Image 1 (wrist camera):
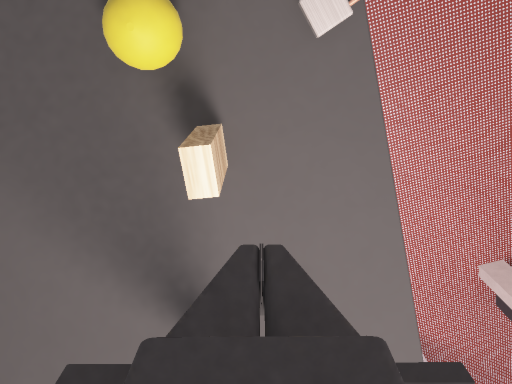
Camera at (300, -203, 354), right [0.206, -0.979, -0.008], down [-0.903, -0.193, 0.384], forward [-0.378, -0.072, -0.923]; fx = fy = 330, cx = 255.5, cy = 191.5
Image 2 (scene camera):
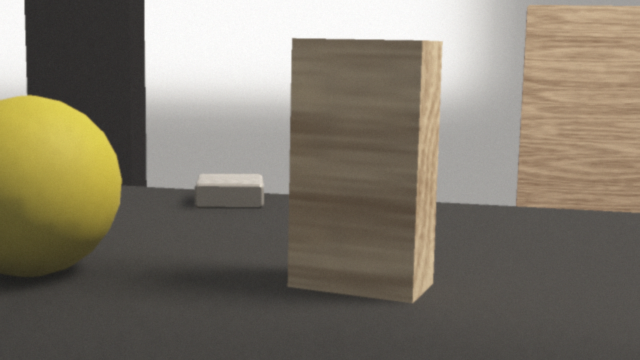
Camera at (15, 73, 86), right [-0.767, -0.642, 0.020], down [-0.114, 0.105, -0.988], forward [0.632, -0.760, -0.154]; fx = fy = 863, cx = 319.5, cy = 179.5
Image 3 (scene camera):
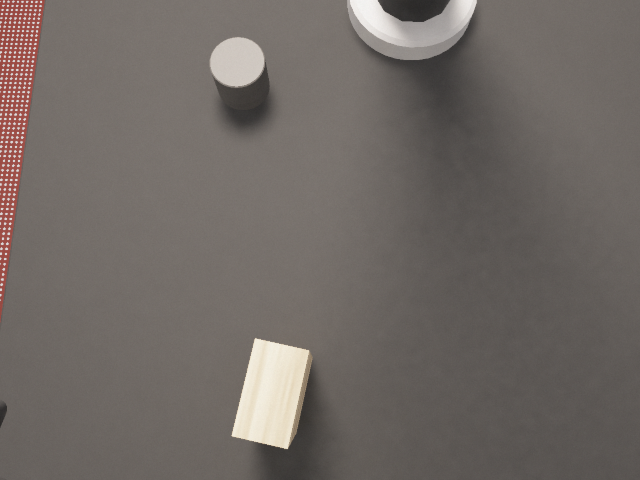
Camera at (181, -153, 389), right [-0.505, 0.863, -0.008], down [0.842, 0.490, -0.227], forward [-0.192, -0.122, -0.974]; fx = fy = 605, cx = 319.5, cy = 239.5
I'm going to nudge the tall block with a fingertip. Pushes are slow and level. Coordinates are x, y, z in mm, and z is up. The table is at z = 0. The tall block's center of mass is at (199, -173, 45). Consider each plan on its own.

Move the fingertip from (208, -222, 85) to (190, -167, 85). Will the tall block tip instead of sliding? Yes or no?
Yes

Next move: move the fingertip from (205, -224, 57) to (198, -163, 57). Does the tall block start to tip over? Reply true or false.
true
